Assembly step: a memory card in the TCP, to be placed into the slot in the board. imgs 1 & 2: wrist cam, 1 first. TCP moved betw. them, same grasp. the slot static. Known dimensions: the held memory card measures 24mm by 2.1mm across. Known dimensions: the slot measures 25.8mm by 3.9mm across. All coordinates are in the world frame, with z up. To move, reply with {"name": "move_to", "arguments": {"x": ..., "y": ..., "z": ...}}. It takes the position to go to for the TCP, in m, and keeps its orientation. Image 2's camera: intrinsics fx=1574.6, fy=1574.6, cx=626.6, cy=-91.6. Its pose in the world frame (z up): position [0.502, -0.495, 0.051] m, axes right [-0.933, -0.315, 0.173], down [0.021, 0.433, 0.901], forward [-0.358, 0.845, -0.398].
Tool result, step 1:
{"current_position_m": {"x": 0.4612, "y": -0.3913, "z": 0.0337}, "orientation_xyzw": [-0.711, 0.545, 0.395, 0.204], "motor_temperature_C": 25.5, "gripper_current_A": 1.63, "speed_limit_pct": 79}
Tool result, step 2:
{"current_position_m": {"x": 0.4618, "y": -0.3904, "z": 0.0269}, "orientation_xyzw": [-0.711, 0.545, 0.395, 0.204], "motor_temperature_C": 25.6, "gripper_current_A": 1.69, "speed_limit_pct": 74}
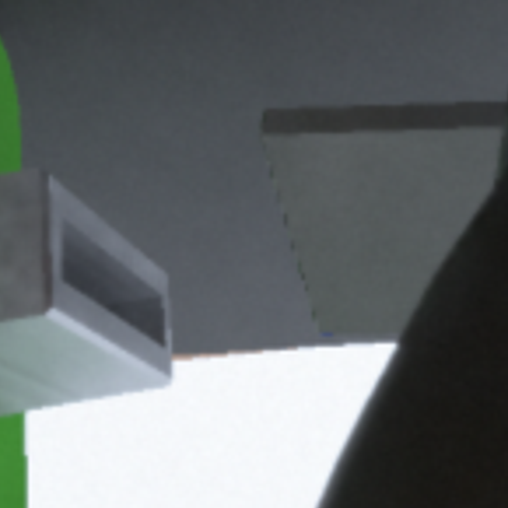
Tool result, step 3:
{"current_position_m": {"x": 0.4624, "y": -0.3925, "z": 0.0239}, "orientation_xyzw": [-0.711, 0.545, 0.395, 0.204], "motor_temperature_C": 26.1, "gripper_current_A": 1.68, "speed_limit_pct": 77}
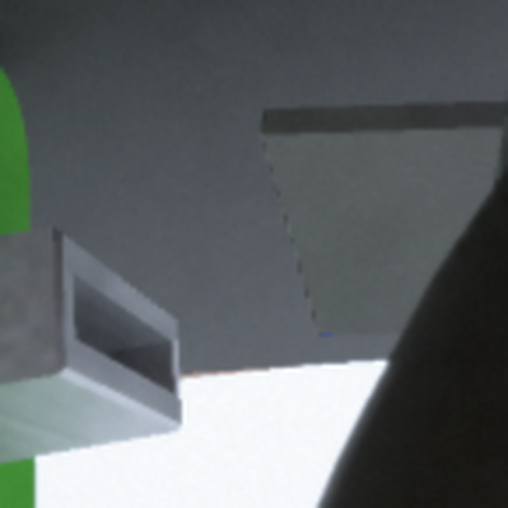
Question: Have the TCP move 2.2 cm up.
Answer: {"name": "move_to", "arguments": {"x": 0.4624, "y": -0.3925, "z": 0.0459}}
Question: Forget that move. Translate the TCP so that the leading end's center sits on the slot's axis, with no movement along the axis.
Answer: {"name": "move_to", "arguments": {"x": 0.4624, "y": -0.3926, "z": 0.0295}}
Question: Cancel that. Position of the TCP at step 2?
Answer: {"x": 0.4618, "y": -0.3904, "z": 0.0269}
